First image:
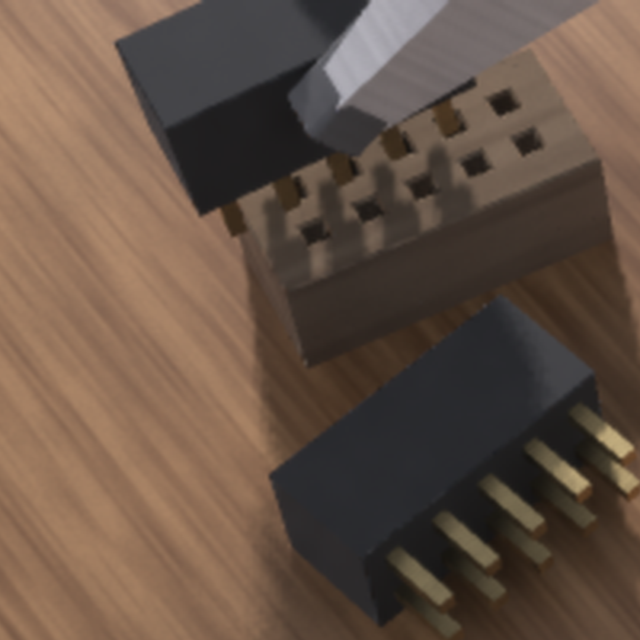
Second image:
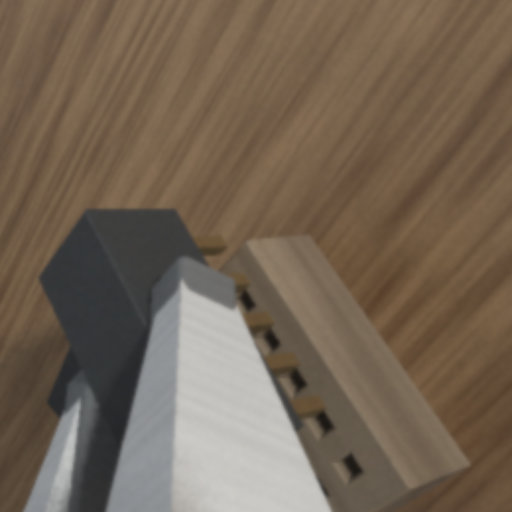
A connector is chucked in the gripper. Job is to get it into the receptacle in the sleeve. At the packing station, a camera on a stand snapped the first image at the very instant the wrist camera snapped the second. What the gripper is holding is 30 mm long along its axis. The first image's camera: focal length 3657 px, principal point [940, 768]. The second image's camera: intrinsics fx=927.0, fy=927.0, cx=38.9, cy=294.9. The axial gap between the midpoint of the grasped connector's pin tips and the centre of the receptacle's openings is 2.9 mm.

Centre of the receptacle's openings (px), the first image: [410, 166]
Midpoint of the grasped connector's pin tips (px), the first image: [331, 157]
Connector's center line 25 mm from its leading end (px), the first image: [290, 41]
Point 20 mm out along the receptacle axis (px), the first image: [387, 69]
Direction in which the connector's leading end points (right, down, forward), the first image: [0.07, 0.46, 0.89]
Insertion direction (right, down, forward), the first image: [0.02, 0.50, 0.86]
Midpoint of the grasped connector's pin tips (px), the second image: [252, 335]
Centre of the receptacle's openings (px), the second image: [277, 394]
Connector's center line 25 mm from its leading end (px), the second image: [138, 349]
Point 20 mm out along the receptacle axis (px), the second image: [195, 414]
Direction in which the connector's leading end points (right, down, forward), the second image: [0.82, -0.06, 0.57]
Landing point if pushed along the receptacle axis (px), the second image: [263, 333]
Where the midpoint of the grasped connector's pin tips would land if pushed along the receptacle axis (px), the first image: [334, 171]
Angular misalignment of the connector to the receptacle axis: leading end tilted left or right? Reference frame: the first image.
Right
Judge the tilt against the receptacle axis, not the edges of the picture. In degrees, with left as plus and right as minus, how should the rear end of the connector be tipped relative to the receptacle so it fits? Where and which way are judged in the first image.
-3°
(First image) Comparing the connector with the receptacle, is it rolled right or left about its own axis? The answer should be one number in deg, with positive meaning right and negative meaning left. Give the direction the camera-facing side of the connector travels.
1
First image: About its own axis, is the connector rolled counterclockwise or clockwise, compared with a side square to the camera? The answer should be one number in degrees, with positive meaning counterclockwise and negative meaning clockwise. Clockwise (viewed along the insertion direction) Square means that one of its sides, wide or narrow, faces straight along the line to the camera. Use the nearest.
9
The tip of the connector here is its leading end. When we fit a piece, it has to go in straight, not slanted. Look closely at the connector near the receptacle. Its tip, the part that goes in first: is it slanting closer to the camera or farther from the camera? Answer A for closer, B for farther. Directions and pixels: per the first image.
B
